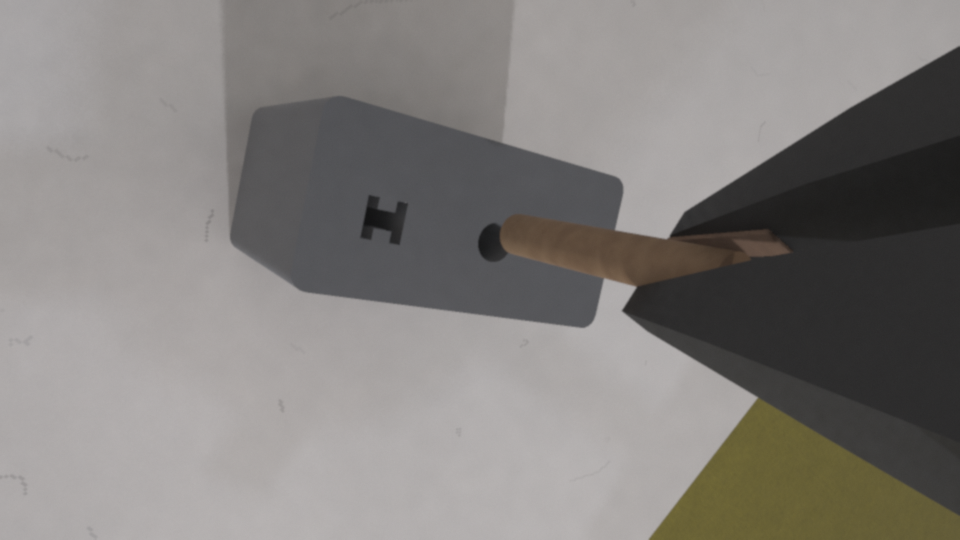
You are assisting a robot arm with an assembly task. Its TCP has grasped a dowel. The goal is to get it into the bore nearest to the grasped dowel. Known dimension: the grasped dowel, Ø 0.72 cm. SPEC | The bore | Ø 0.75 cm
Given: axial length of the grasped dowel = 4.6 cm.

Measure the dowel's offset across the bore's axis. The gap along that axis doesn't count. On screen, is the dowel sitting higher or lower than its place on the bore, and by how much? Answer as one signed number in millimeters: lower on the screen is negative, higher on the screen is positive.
+2.4 mm

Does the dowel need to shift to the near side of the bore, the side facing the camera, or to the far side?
far
